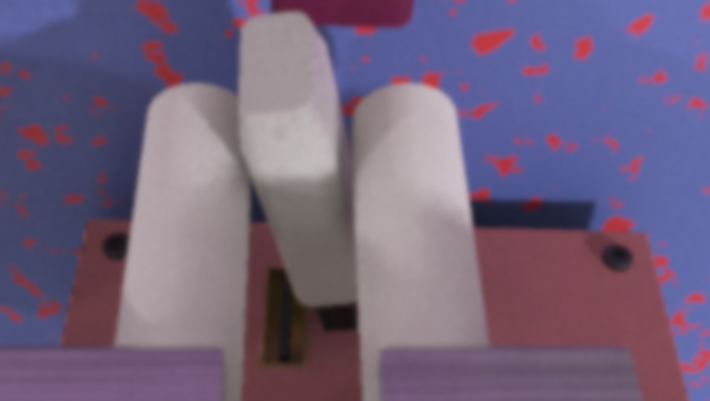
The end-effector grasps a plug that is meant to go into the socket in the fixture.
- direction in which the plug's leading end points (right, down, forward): [0.16, 0.60, 0.78]
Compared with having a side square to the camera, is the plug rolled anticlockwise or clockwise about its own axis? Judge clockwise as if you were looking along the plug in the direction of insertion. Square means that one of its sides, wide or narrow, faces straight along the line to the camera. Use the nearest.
clockwise
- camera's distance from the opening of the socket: 14.8 cm
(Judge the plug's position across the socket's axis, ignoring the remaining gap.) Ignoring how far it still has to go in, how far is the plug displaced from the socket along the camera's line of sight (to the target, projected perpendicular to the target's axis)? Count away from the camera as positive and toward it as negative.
+4 mm
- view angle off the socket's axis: 33°
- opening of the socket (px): [285, 314]
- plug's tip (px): [339, 282]
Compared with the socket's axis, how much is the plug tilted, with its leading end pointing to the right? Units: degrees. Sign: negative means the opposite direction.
+9
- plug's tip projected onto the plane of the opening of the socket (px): [339, 288]
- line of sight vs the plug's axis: 28°
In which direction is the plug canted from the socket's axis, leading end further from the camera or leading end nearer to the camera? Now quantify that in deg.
further, 8°
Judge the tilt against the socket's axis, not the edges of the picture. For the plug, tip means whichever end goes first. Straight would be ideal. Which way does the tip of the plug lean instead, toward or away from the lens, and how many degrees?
Away from the lens, 8°
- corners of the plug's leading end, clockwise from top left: [322, 238], [354, 235], [359, 330], [324, 333]
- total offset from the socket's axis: 9 mm
